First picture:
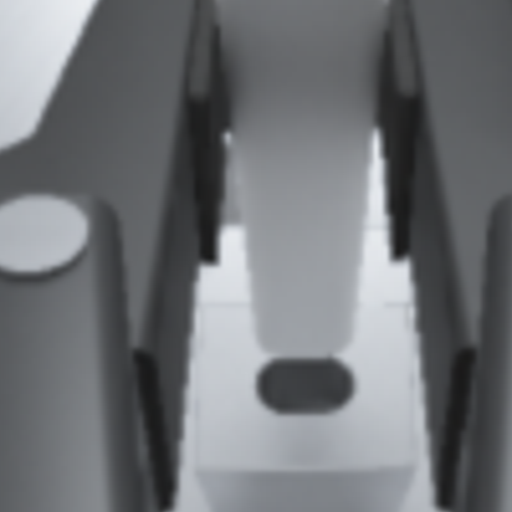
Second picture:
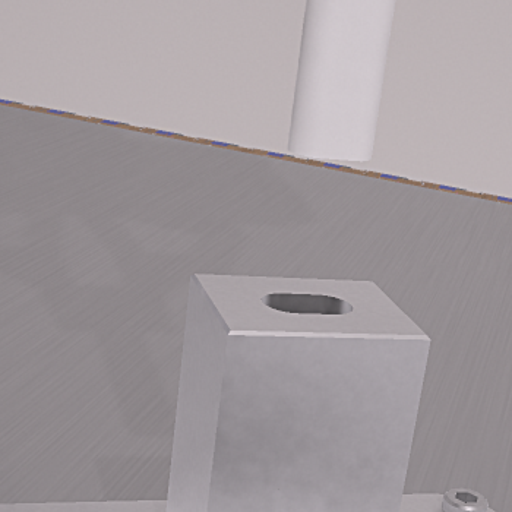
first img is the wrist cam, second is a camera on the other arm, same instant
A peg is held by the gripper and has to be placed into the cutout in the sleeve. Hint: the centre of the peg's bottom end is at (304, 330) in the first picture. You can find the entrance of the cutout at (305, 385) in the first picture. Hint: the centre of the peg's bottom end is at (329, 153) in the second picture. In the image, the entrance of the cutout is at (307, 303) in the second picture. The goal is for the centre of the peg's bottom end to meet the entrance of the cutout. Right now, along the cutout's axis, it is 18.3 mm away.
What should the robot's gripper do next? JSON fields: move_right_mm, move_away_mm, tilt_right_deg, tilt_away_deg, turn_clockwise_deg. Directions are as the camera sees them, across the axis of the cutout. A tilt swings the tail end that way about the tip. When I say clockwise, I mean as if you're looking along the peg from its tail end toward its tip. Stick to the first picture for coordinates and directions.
{"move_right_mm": 0.0, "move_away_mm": -0.2, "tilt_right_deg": 0, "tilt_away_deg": 0, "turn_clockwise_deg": 0}
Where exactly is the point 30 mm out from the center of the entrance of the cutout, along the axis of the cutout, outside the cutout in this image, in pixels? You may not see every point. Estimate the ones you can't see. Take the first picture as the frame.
(304, 290)
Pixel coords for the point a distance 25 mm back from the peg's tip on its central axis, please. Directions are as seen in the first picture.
(304, 228)
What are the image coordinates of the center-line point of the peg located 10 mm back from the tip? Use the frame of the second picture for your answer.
(342, 64)
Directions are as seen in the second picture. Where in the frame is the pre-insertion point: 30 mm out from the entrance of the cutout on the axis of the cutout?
(343, 48)
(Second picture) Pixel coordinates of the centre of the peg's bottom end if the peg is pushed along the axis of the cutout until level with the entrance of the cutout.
(308, 304)
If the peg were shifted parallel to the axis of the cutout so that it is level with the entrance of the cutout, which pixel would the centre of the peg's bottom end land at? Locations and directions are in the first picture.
(305, 383)
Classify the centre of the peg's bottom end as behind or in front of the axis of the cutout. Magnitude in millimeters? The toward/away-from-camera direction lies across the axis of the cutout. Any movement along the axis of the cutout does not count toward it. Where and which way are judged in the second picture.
0.2 mm in front
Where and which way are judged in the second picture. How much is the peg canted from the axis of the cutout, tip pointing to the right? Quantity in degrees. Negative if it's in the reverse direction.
0
